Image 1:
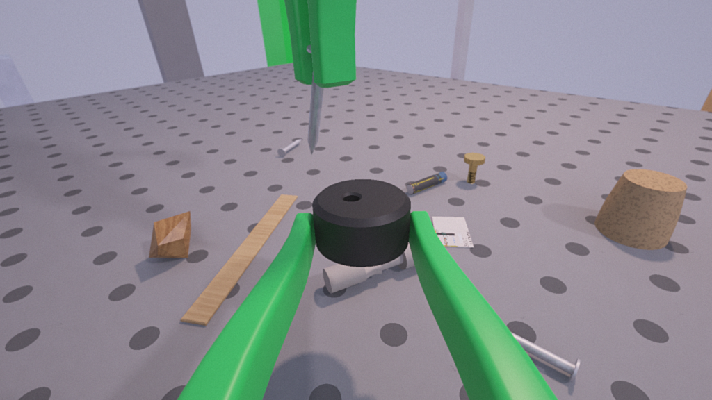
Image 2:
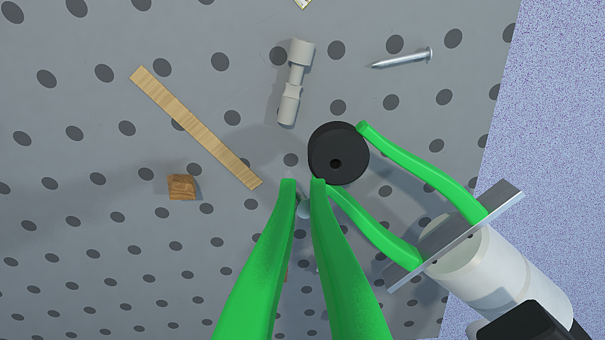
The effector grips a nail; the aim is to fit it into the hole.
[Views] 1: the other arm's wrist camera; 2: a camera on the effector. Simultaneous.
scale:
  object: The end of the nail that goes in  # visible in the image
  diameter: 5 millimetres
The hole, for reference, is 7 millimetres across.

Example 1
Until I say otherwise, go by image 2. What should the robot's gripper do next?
Swing the nail's back end 16 deg left, pivoting on its tip. Shift the nail 32.1 mm right and 4.1 mm away from the camera. Then slide it straight in.
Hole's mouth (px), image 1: (351, 196)
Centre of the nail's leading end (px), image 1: (311, 153)
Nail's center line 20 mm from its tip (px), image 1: (315, 114)
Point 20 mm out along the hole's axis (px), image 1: (350, 150)
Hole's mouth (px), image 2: (335, 164)
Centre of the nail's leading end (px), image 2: (285, 168)
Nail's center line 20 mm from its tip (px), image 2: (293, 183)
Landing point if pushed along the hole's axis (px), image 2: (286, 162)
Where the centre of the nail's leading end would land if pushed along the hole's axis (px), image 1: (313, 173)

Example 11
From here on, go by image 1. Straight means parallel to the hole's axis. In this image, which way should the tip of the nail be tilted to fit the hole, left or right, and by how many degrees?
Right, 9 degrees

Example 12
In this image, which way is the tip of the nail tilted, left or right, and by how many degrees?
Left, 9 degrees

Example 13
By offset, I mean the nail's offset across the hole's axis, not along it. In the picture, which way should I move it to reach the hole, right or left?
right

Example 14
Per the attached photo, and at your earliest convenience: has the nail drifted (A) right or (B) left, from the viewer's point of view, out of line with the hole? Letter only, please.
B
